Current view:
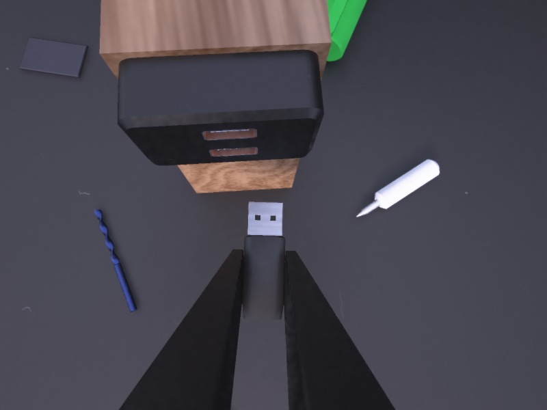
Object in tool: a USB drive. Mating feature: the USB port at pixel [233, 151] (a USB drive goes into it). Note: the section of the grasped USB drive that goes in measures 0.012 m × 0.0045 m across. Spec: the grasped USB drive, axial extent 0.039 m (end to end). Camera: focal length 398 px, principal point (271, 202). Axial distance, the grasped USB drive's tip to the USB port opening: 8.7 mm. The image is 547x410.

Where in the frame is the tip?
(265, 202)

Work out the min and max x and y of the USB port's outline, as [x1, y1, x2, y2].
[210, 147, 256, 156]

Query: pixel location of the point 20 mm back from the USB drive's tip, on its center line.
(264, 259)

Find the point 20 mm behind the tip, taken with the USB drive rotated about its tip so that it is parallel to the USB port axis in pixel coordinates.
(269, 259)

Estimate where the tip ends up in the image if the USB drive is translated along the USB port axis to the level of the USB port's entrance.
(264, 179)

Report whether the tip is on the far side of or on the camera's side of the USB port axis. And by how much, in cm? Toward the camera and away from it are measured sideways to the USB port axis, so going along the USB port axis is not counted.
3.04 cm to the far side

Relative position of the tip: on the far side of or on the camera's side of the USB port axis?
Far side

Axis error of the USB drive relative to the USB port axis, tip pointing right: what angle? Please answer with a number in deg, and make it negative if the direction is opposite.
5

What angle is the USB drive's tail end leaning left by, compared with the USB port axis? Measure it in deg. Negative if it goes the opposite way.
5

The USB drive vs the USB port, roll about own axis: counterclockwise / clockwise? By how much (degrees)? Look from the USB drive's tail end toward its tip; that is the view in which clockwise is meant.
0°

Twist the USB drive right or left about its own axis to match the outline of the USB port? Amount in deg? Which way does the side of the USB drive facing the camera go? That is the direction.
0°

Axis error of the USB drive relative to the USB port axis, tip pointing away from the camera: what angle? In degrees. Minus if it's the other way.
-1
